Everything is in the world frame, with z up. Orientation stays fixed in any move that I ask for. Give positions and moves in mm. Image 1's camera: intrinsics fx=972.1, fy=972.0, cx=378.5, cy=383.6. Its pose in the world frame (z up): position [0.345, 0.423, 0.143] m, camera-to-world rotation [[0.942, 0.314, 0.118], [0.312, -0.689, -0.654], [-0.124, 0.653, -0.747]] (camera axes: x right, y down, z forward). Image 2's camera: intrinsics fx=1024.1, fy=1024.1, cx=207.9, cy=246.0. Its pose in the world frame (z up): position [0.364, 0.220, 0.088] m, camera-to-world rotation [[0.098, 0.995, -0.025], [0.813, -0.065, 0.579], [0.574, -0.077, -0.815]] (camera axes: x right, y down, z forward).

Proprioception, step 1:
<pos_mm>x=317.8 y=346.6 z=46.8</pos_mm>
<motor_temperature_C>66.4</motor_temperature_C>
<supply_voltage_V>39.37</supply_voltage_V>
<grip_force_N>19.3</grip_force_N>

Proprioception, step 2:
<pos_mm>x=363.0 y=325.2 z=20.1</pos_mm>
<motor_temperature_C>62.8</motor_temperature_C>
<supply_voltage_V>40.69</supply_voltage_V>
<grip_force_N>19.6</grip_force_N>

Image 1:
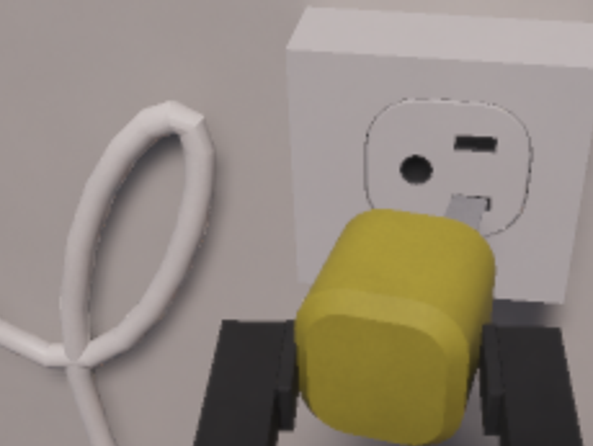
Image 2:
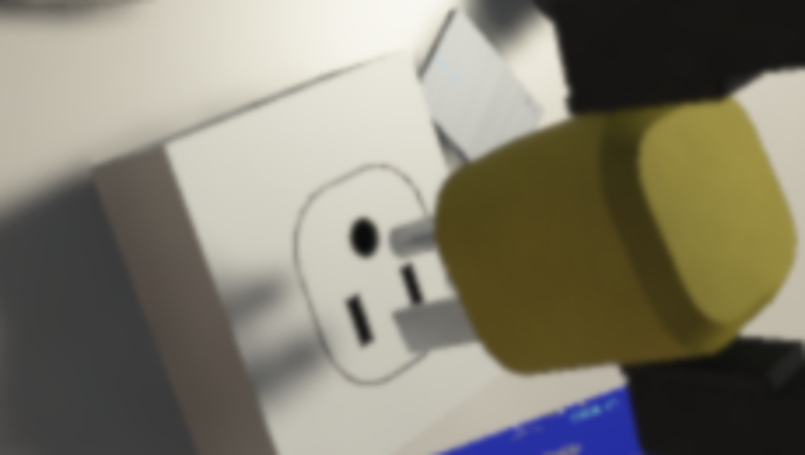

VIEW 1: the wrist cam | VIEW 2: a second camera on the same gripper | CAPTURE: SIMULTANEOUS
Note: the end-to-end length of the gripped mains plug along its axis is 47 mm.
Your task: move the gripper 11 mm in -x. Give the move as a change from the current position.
x=-11.0 y=0.0 z=0.0

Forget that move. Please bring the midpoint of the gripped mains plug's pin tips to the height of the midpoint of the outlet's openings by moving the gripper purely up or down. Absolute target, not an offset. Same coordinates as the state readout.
x=363.0 y=325.2 z=8.1

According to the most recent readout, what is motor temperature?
62.8 C
